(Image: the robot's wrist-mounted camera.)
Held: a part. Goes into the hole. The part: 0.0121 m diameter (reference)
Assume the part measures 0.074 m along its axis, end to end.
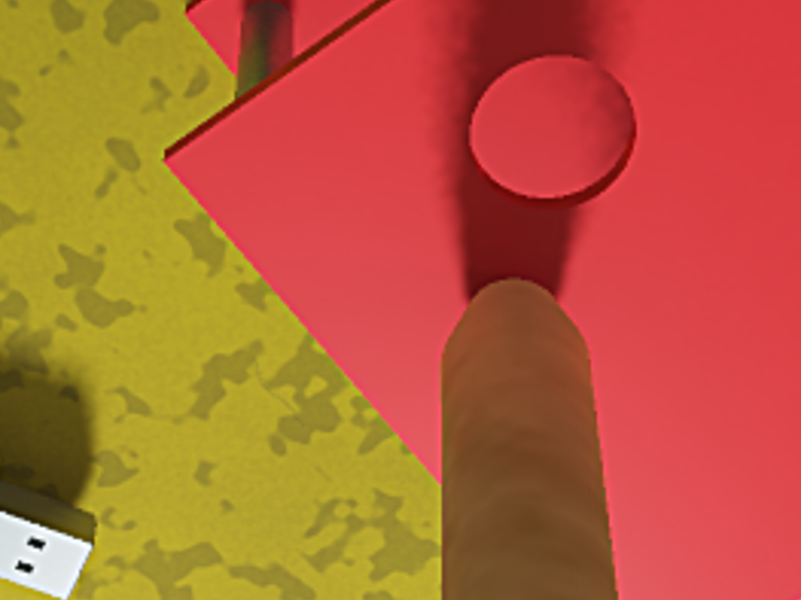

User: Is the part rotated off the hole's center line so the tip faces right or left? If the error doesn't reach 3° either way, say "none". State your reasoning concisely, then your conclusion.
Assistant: Tip at [512, 321]
30 mm back along its center line: [525, 529]
If it were straight, that would be at [543, 528]
The difference has a component of 18.4 px left
At about 13.88 px/mm, that's 18.4 / 13.88 = 1.3 mm
Its tail end leans asin(1.3 / 30) = 2° that way, so its tip points right
=> none
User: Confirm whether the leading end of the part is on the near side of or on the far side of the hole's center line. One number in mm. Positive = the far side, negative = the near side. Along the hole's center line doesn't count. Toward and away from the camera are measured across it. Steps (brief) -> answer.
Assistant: Tip at [512, 321], hole at [553, 135]
Gap along the axis ≈ 1.3 mm
Pushed straight in, it lands at [511, 314]
Its miss has a component of 167.4 px to the far side
Scale that way ≈ 10.88 px/mm
Offset = 167.4 / 10.88 = 15.4 mm
=> +15.4
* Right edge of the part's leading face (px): [560, 313]
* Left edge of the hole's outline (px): [471, 151]
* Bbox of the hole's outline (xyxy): [470, 55, 635, 210]
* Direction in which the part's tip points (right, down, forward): [0.03, -0.60, 0.80]
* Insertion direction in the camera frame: [-0.01, -0.60, 0.80]
